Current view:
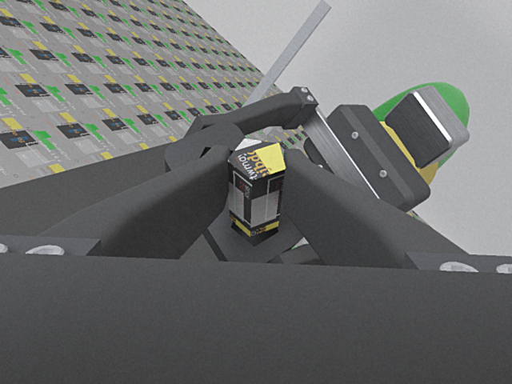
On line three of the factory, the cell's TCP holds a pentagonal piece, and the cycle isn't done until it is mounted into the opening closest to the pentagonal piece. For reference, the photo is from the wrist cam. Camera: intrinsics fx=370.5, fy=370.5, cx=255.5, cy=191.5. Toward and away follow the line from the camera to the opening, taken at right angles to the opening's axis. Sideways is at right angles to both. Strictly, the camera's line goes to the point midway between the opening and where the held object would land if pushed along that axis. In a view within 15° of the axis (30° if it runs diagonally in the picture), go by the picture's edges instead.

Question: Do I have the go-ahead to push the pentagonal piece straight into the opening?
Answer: Not yet. Swing the pentagonal piece's rear end 16° right and 10° towards the camera, pivoting on its leading end. Twist it 10° counterclockwise, as seen from its rear end. Move the pentagonal piece 2 mm right and 1 mm towards the camera. Then push it straight in.
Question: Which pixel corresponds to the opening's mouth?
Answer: (255, 222)
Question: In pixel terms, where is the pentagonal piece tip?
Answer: (255, 215)
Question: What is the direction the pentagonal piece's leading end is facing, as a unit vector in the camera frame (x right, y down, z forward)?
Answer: [-0.03, 0.64, 0.77]
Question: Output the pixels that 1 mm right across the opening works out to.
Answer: 2.1
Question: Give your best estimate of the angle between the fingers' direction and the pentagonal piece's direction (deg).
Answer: 58
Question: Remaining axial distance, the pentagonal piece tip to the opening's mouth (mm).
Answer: 5 mm
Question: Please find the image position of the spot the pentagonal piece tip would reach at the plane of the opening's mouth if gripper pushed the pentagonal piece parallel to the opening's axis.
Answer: (253, 219)
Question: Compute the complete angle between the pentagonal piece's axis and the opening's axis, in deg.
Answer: 19
